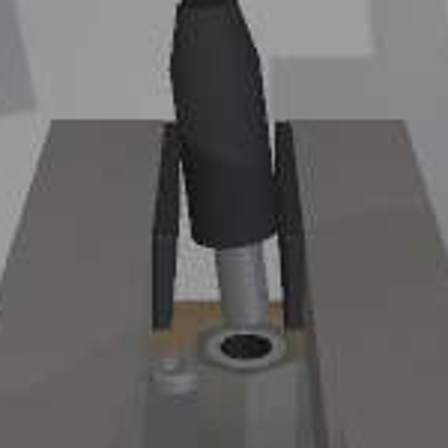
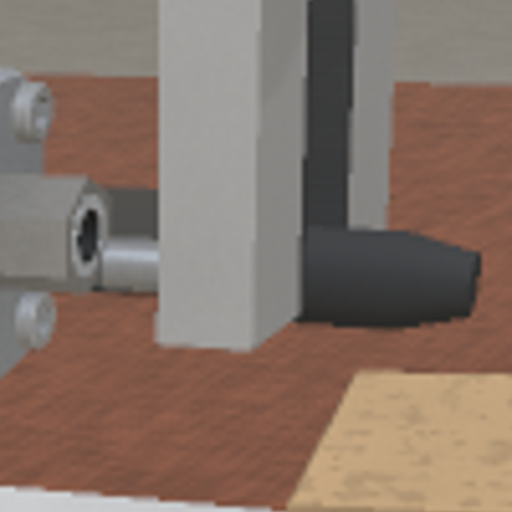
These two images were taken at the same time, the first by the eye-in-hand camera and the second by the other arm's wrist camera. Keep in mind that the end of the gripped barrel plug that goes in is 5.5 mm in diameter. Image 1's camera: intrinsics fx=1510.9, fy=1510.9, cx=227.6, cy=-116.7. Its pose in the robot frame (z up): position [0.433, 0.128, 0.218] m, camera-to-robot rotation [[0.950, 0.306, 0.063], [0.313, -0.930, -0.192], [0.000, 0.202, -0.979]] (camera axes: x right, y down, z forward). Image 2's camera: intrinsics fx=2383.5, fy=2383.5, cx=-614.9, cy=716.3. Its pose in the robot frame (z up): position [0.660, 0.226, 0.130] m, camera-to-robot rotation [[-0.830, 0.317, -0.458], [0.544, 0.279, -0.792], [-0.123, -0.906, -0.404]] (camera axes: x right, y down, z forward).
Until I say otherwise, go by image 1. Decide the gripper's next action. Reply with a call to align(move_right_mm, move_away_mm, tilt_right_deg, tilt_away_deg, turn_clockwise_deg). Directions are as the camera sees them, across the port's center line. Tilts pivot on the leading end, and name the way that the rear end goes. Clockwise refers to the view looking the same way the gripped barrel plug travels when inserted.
align(-0.2, -2.8, 7, -2, 0)
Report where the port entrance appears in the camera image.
[245, 346]
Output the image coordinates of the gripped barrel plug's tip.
[247, 322]
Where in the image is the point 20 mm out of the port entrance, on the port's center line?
[246, 178]
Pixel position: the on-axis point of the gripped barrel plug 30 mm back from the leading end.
[215, 67]
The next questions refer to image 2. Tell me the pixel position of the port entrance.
[88, 236]
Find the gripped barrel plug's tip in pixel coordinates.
[101, 262]
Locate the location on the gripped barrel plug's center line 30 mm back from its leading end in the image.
[395, 280]
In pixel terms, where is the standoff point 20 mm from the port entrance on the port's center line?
[273, 244]
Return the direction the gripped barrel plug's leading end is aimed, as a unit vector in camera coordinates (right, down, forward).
[-0.85, -0.16, 0.50]
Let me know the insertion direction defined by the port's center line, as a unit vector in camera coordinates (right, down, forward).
[-0.78, -0.17, 0.61]
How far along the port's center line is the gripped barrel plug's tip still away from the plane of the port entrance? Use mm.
1.5 mm
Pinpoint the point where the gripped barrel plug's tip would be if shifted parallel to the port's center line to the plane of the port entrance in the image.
[87, 261]
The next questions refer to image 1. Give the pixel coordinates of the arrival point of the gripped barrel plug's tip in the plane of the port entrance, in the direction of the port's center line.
[247, 334]
